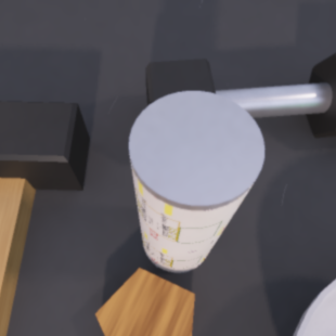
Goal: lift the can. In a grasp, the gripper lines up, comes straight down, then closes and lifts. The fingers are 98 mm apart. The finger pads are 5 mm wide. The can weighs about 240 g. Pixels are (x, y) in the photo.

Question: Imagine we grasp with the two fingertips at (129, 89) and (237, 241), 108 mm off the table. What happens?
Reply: It's held firmly, and lifts cleanly.
